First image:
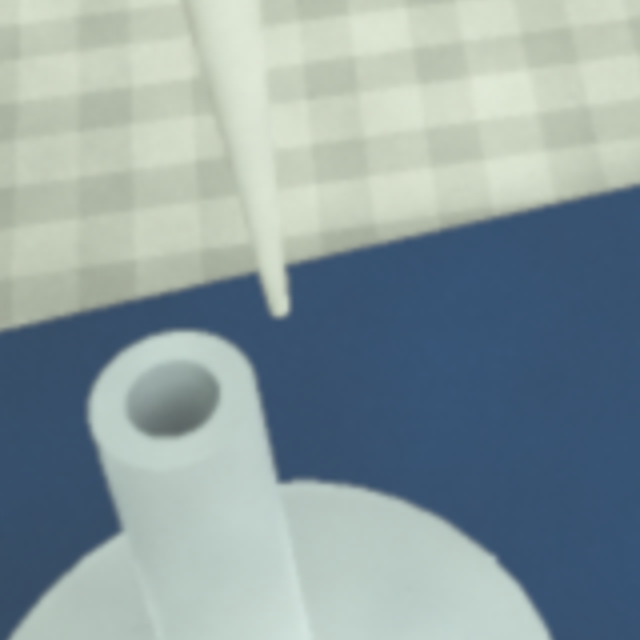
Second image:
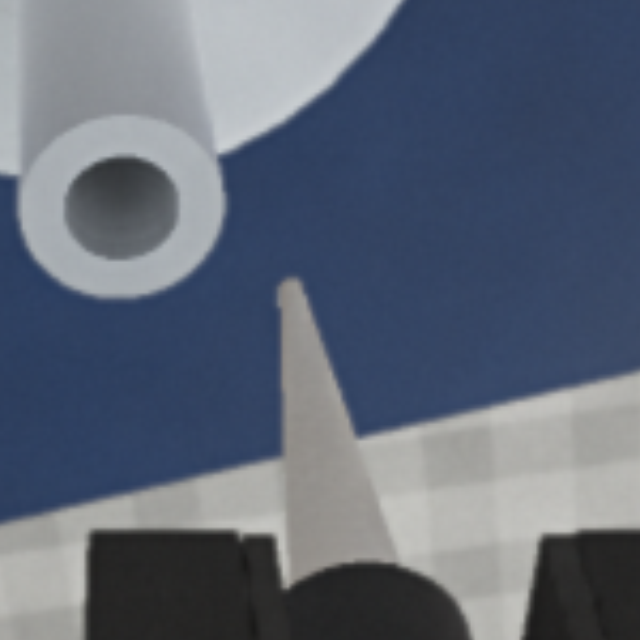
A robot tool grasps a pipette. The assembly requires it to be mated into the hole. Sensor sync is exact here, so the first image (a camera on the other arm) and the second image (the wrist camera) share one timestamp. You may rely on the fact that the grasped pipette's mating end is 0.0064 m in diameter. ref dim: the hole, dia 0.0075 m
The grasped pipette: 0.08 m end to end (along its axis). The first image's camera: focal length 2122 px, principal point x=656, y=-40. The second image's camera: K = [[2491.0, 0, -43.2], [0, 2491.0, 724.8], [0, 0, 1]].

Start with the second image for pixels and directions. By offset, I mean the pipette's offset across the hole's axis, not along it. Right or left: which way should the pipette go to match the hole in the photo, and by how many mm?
Left, 9.6 mm
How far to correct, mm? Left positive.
9.6 mm
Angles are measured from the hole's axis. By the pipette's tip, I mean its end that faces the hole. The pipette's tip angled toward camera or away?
away
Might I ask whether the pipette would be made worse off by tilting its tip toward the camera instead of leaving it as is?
No
